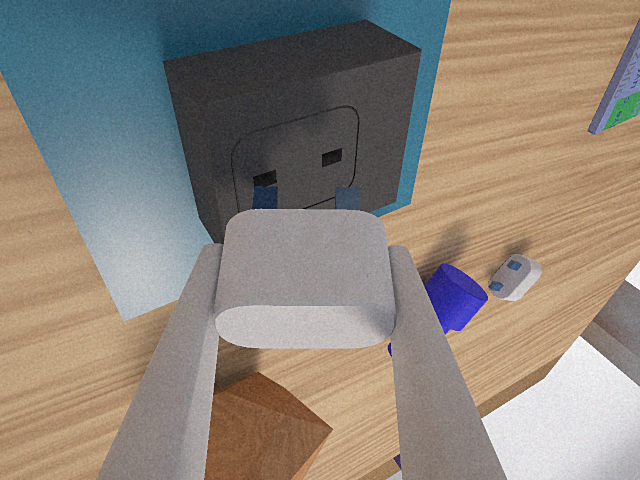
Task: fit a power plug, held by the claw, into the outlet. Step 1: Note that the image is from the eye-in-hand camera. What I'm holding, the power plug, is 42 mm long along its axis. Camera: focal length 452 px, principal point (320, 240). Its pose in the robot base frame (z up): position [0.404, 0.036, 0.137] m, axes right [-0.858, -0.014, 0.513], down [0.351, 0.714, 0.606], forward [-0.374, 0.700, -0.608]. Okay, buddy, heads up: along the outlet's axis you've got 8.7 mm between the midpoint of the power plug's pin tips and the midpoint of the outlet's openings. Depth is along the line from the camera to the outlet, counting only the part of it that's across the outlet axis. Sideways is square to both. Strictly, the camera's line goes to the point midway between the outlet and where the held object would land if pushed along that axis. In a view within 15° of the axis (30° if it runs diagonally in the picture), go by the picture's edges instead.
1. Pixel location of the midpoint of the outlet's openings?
(299, 168)
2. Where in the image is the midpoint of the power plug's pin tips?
(306, 190)
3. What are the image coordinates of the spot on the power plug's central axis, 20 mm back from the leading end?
(306, 248)
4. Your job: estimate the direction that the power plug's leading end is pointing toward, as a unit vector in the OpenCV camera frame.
[-0.01, -0.79, 0.62]
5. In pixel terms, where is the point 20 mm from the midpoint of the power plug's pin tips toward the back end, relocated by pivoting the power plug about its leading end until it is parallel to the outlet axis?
(346, 233)
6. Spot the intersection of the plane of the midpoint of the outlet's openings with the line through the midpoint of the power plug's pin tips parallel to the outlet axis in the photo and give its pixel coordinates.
(291, 174)
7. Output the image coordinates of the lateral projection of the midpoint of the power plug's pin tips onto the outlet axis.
(314, 184)
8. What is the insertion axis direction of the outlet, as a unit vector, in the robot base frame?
[0.00, 0.00, -1.00]
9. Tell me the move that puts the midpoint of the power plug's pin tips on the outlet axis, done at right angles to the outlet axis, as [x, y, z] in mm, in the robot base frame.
[-2.7, -1.1, 0.0]
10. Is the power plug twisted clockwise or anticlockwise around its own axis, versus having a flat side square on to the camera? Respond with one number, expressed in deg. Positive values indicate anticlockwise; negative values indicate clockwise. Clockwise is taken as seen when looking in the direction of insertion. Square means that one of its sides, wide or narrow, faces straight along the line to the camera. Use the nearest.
0
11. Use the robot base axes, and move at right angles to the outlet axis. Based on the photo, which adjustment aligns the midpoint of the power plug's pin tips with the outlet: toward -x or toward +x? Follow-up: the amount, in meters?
0.003 m -x
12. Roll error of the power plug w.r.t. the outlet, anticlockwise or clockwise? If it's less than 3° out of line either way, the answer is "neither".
neither
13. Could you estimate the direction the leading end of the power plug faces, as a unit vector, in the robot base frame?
[-0.50, -0.13, -0.86]
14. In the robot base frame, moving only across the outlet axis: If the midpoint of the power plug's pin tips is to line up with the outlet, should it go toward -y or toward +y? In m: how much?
0.001 m -y
